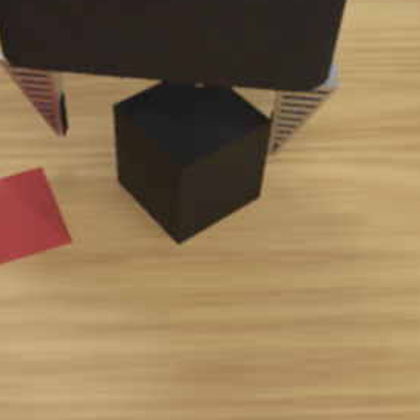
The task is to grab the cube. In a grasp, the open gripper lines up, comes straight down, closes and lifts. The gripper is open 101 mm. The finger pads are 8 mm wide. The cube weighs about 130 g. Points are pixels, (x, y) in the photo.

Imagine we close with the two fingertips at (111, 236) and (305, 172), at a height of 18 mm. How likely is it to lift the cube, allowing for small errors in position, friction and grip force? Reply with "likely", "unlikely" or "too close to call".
unlikely
